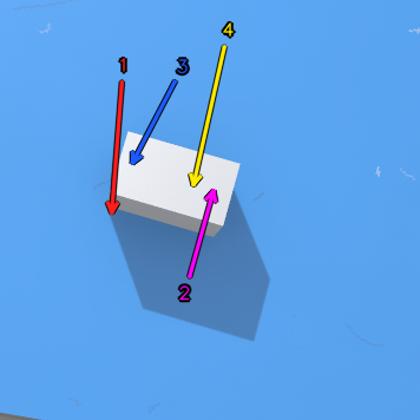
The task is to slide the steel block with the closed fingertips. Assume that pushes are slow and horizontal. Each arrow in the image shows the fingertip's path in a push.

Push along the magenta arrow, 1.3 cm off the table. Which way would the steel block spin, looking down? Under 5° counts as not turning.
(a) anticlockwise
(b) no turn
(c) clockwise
a
